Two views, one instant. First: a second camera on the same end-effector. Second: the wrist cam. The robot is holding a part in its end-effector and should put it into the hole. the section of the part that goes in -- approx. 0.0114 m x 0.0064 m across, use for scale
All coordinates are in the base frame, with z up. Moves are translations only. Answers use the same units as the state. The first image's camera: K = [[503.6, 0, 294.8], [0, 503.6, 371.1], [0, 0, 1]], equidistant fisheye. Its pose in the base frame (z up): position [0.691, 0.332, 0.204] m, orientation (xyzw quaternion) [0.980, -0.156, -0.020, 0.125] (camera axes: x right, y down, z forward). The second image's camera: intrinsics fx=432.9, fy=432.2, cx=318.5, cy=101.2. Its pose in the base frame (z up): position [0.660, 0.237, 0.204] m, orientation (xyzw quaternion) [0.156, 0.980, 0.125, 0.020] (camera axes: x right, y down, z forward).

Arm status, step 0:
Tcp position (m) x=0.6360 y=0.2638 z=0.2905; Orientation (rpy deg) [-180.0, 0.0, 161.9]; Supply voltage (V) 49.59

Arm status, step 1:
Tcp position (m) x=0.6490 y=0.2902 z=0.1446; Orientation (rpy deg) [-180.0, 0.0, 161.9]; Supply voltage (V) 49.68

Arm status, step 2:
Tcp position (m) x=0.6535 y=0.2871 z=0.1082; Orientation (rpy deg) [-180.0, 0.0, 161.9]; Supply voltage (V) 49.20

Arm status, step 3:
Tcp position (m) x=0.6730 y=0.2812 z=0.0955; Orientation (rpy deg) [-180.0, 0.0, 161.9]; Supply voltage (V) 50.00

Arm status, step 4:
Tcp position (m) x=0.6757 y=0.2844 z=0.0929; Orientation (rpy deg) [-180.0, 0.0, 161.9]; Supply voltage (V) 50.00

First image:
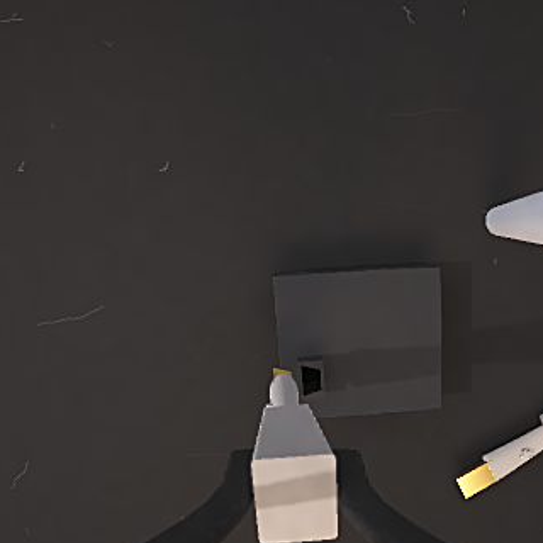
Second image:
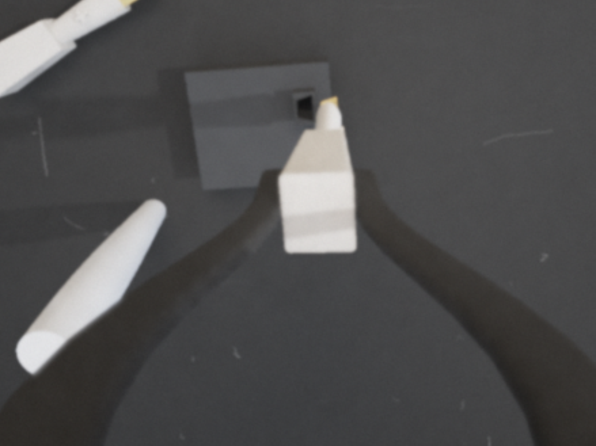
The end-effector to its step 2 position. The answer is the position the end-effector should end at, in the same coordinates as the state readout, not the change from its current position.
x=0.6535 y=0.2871 z=0.1082

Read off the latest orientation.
[-180.0, 0.0, 161.9]

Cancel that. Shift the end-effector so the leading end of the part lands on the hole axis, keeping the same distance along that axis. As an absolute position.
x=0.6858 y=0.2811 z=0.0929
